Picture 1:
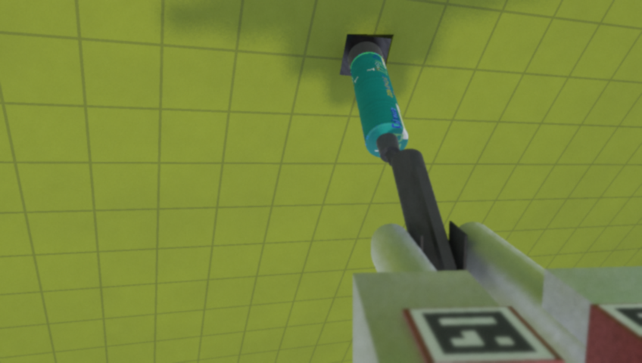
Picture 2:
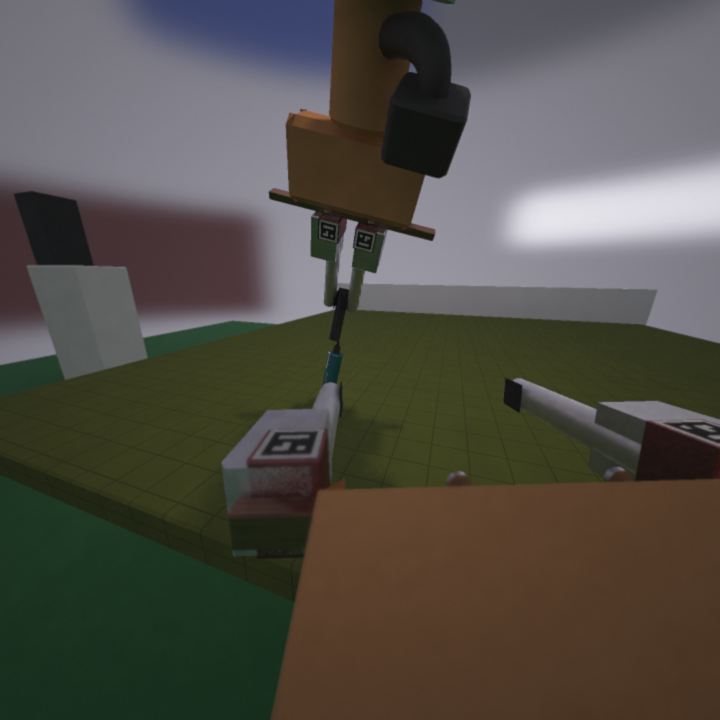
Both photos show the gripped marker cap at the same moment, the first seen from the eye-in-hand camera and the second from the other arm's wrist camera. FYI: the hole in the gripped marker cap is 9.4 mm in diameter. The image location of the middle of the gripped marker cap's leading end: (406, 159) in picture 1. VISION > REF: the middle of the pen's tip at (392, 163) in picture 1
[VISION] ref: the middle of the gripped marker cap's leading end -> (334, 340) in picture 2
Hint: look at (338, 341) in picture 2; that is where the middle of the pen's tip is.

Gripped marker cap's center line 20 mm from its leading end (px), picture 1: (418, 202)
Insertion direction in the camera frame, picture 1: [-0.04, -0.65, 0.76]
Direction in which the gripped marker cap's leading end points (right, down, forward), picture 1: [-0.06, -0.73, 0.68]
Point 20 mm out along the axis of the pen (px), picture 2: (342, 324)
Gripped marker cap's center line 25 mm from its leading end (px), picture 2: (338, 317)
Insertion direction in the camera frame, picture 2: [-0.23, 0.91, 0.34]
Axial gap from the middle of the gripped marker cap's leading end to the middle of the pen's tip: 2 mm
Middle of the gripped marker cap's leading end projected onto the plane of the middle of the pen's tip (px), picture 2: (333, 341)
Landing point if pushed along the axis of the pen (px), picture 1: (405, 157)
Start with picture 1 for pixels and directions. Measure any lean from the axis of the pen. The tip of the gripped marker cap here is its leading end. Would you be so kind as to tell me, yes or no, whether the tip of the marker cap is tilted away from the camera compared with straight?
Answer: No
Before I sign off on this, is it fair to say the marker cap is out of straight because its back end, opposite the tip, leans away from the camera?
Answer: Yes
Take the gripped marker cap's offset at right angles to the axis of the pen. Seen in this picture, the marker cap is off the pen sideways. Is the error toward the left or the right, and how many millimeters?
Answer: Toward the right, 5 mm
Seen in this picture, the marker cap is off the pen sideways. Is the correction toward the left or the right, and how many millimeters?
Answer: Toward the left, 5 mm
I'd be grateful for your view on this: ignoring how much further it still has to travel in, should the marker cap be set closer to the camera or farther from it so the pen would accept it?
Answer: farther
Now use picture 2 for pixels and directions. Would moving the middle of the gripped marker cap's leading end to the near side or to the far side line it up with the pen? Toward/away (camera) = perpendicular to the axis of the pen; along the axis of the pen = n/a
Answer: Far side
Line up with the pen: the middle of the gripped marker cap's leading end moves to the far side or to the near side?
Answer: Far side
